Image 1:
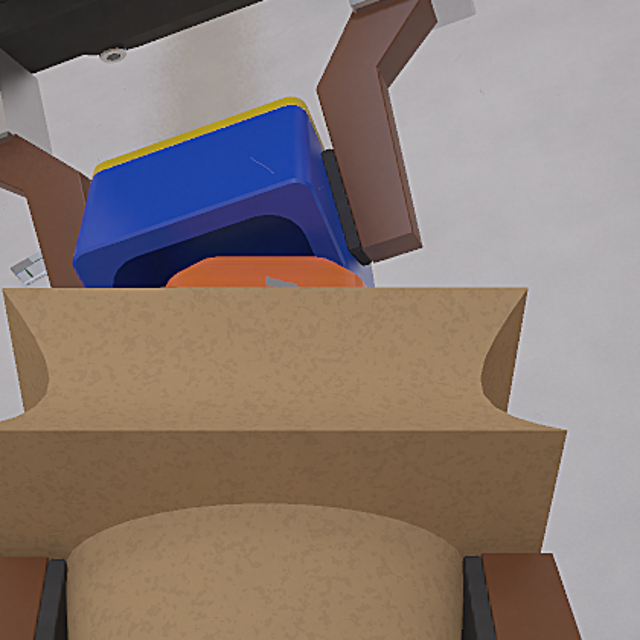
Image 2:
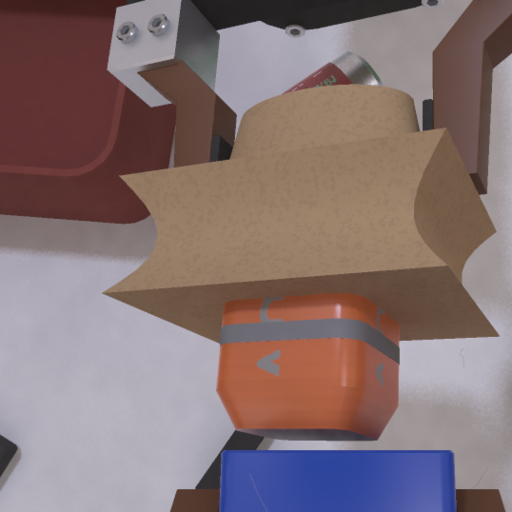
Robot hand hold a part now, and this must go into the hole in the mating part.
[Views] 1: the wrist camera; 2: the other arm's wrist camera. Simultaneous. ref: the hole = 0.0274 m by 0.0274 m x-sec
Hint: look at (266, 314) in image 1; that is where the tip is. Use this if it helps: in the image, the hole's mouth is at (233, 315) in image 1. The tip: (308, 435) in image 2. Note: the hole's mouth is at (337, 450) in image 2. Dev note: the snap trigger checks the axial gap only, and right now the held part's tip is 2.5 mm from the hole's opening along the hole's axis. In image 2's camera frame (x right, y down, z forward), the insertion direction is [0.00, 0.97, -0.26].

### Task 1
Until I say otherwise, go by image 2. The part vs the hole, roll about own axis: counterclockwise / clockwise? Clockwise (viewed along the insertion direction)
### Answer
clockwise

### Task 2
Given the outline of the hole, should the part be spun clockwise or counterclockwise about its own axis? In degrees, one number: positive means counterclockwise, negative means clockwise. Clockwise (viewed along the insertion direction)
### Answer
21

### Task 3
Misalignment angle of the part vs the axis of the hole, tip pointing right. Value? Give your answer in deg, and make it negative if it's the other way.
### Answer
-2

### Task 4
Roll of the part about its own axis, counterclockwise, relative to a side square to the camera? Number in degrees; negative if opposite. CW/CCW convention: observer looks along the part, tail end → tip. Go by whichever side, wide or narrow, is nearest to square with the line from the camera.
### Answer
-23

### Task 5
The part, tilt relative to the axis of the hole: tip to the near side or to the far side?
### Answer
near side

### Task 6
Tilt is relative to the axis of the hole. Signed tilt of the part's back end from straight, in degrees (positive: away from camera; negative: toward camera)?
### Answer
+4°
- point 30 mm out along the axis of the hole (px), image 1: (229, 470)
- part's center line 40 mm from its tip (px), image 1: (265, 560)
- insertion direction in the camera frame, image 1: [-0.01, -0.54, 0.84]
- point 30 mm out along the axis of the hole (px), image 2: (337, 275)
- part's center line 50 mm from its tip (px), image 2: (322, 164)
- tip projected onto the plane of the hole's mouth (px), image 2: (308, 450)
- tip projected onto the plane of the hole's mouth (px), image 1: (266, 303)

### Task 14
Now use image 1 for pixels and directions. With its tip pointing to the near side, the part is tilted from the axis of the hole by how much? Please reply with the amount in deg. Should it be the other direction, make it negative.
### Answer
5
